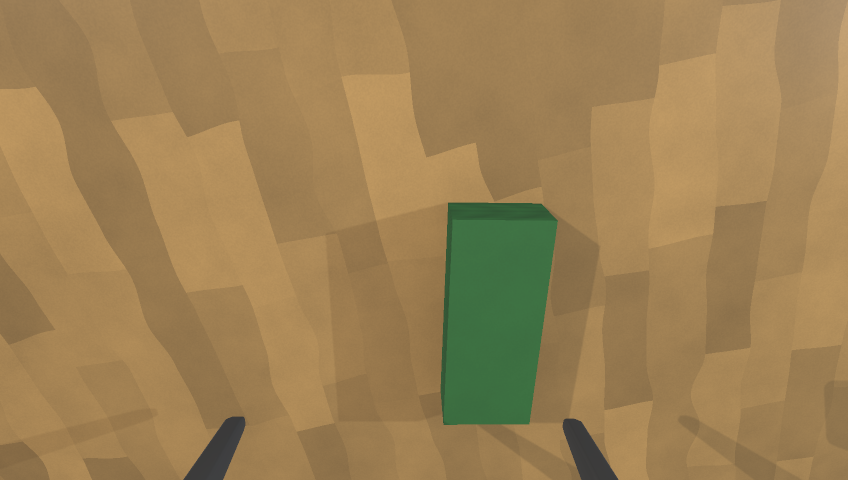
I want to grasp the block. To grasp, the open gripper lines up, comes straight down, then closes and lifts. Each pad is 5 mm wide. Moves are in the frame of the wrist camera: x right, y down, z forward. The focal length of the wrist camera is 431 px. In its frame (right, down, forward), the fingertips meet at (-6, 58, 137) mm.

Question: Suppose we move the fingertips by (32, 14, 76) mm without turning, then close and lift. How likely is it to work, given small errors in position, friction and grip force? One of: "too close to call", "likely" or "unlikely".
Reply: likely

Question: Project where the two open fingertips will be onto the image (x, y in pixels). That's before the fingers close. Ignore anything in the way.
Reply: (375, 384) and (578, 386)
